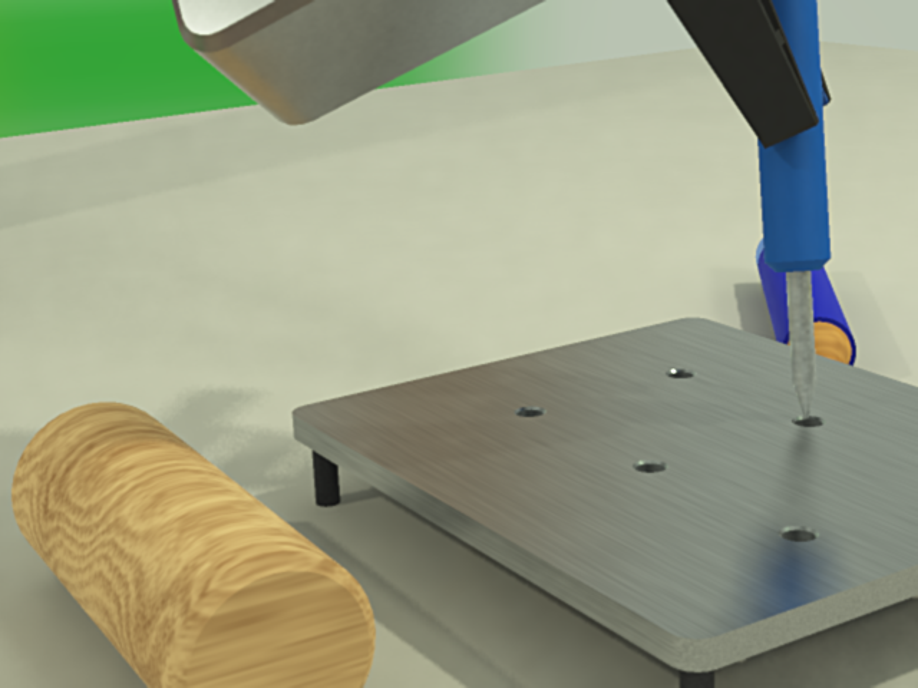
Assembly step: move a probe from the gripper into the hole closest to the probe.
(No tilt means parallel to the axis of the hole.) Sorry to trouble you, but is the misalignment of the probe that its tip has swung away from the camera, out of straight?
No
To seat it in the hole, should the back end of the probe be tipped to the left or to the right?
right
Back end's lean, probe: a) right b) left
b
